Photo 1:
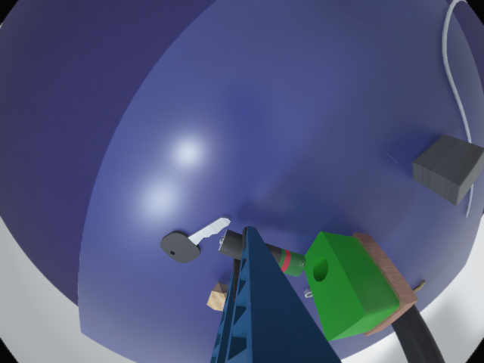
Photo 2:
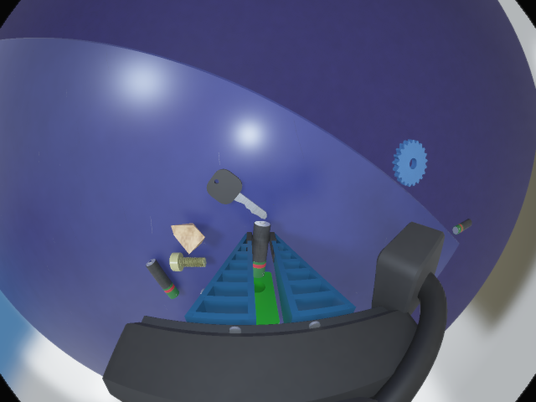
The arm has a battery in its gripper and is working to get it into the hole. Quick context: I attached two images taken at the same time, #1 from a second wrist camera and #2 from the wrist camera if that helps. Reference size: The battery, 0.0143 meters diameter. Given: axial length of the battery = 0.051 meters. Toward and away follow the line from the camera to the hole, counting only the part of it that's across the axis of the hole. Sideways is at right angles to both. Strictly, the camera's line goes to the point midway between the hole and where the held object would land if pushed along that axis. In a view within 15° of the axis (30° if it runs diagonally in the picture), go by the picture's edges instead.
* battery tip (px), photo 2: (256, 273)
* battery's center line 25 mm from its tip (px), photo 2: (259, 250)
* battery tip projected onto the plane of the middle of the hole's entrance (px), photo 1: (319, 267)
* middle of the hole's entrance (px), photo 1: (320, 269)
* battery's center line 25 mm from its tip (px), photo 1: (263, 255)
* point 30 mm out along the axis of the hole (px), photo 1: (278, 265)
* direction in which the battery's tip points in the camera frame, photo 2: [-0.11, 0.97, 0.21]
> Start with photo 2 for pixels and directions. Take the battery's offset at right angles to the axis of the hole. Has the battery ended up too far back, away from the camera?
Yes
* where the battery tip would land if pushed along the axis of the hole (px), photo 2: (256, 285)
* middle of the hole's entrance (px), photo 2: (256, 286)
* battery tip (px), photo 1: (299, 265)
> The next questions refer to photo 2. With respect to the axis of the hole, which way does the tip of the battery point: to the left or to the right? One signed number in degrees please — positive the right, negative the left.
-5
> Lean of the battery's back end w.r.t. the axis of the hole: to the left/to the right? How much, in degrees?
5 deg right
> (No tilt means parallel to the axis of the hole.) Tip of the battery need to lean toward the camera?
No
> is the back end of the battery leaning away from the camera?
yes
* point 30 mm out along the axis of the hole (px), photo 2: (257, 262)
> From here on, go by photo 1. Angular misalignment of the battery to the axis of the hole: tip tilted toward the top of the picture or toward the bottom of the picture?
down
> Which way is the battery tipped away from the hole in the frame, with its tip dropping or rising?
dropping
